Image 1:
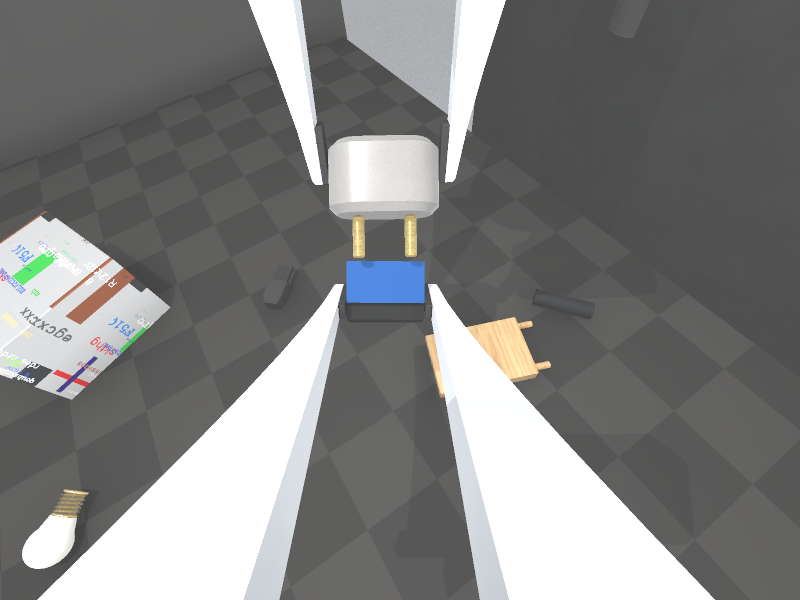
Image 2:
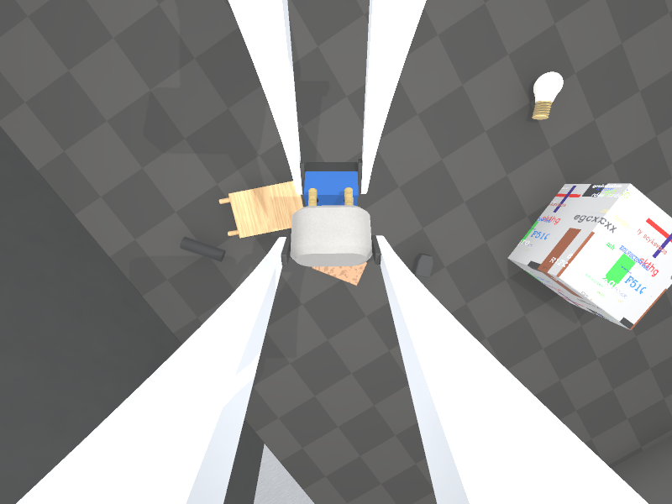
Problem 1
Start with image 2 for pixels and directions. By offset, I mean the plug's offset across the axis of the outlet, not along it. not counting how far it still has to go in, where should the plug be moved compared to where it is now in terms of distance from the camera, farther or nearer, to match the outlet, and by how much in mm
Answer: farther, 12.8 mm

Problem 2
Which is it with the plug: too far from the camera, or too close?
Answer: Too close to the camera, 12.8 mm.
